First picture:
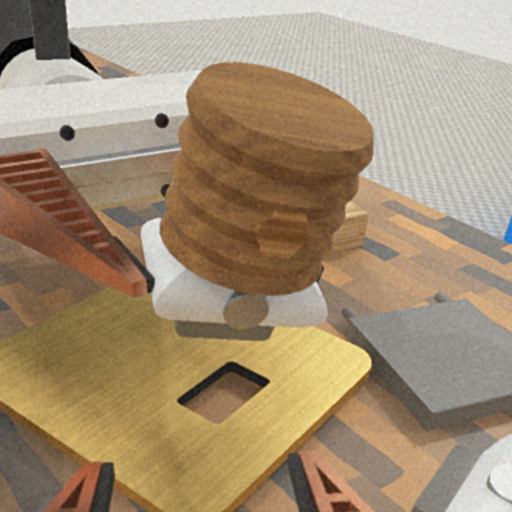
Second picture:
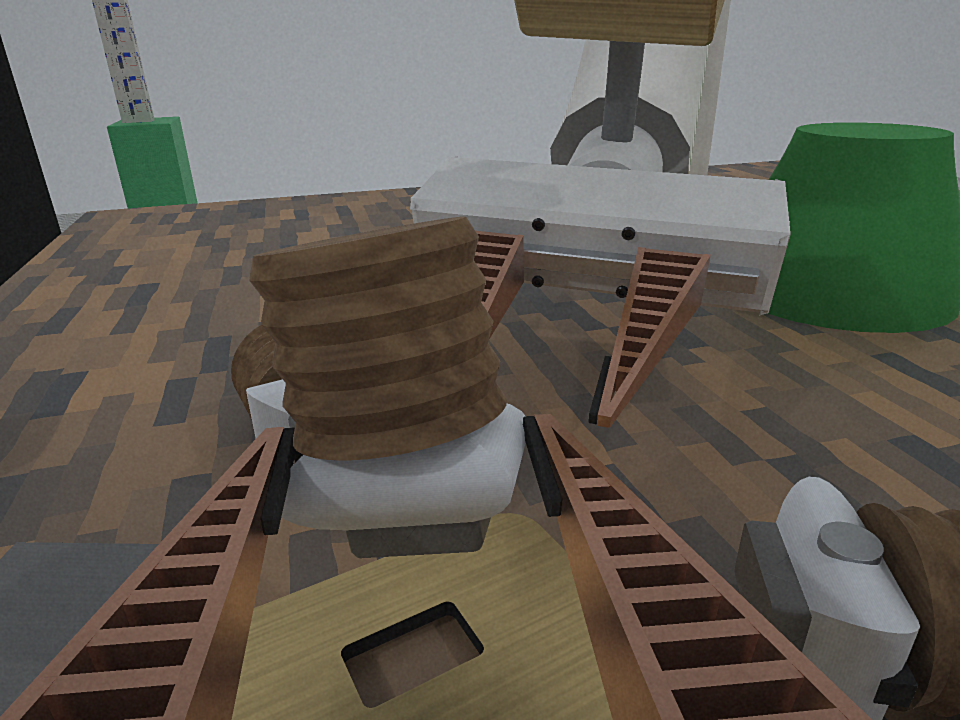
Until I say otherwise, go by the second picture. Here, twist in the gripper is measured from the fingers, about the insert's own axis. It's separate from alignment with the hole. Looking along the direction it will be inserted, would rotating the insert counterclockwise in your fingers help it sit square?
Yes
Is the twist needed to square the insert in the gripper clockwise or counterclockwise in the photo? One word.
counterclockwise
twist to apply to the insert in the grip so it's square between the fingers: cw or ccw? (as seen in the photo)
ccw
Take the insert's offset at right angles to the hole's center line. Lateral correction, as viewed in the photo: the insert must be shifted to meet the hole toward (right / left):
Left
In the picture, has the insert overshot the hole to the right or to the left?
It has overshot to the right.
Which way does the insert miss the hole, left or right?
right
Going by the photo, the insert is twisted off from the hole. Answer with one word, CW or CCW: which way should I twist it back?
CCW
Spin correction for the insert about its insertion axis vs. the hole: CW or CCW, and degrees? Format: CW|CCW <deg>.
CCW 39
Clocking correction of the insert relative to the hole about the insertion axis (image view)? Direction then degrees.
CCW 39 deg
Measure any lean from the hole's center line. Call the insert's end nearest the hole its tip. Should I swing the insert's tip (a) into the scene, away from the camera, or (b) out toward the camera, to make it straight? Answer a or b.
a
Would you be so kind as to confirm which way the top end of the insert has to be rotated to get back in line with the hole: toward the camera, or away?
Toward
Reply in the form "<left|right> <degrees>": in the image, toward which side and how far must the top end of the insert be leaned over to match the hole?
right 7
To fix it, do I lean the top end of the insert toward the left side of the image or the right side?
Right side
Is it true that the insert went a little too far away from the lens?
Yes
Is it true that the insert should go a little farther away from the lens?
No
